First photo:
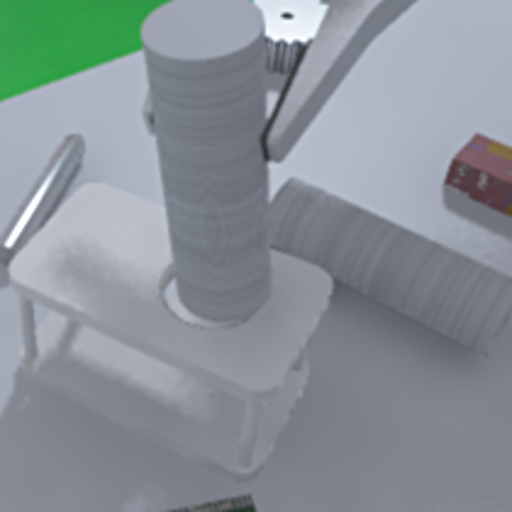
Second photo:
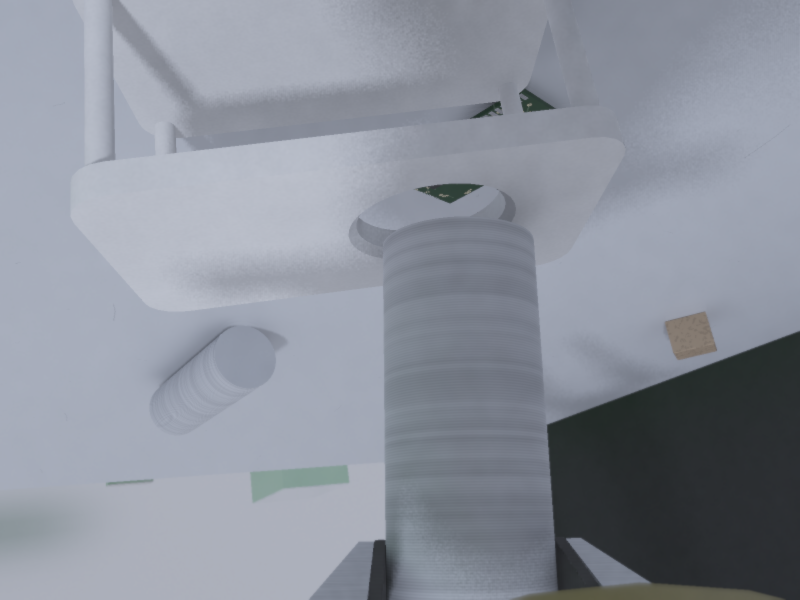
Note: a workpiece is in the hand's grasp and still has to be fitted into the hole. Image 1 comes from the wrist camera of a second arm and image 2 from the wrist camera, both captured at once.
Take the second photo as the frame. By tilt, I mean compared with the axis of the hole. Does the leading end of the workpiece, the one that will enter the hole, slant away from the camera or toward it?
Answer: toward

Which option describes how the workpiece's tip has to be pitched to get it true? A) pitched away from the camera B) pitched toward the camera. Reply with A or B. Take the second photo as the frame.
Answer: A

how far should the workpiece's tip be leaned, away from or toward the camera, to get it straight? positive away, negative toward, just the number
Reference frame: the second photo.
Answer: +2.5°

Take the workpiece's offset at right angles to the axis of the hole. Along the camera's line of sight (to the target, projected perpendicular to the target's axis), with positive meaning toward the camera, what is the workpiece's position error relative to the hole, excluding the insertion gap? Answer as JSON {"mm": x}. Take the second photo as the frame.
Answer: {"mm": -1.4}

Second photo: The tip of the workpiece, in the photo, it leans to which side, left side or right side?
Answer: right

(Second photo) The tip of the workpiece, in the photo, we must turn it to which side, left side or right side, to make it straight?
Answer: left

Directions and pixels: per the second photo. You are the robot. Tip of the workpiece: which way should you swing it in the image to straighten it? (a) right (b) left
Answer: b

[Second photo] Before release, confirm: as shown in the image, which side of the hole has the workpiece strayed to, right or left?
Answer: Right
